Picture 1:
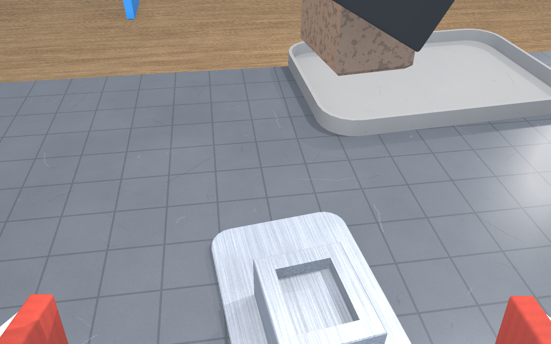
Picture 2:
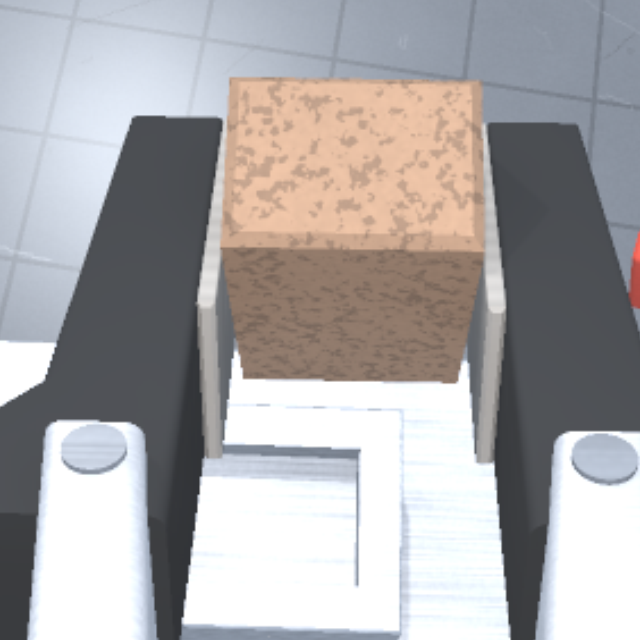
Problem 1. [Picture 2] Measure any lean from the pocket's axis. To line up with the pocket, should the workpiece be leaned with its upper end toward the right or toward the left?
Its upper end should be leaned toward the right.
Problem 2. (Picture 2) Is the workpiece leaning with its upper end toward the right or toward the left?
Its upper end is leaning toward the left.
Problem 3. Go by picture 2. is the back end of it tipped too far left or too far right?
left
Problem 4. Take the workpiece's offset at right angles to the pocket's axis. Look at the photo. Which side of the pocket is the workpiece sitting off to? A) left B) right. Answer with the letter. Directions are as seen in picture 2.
B
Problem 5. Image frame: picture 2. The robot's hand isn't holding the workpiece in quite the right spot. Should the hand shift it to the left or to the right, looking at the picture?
It should shift it to the left.
